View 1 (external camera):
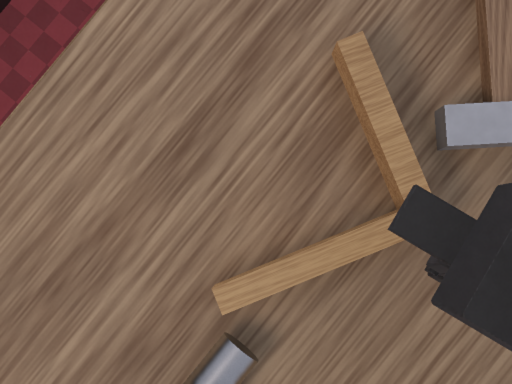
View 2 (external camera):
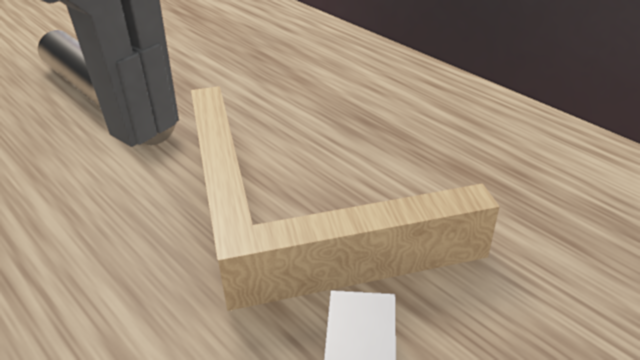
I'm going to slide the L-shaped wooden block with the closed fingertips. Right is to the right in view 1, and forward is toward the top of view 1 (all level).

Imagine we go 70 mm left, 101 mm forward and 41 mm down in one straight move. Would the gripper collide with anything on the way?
No.
